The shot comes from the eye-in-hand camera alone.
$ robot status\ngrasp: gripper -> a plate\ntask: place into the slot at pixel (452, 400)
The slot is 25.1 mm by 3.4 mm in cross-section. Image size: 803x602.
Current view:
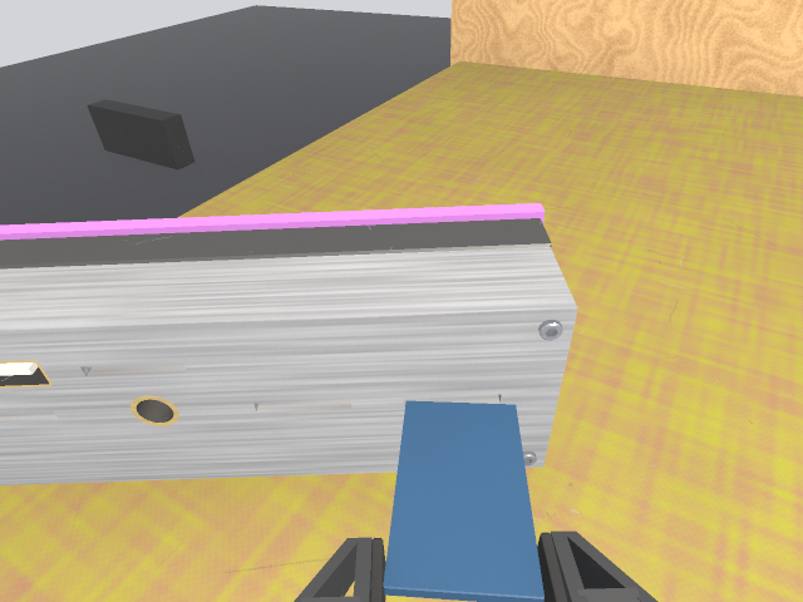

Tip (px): (460, 405)
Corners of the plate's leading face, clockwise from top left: (406, 400), (515, 403), (515, 411), (406, 407)
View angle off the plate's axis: 41.3°
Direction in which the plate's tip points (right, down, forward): [0.09, -0.49, 0.86]
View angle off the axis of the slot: 49.4°
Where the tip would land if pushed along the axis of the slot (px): (454, 359)
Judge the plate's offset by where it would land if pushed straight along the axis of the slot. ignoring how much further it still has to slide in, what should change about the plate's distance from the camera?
make it farther
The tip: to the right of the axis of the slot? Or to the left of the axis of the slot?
Right
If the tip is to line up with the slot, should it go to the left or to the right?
Left
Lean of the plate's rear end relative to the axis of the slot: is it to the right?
No
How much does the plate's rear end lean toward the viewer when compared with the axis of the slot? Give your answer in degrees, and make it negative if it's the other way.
+8.9
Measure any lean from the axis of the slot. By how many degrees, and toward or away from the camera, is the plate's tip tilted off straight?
8.9 degrees, away from the camera.
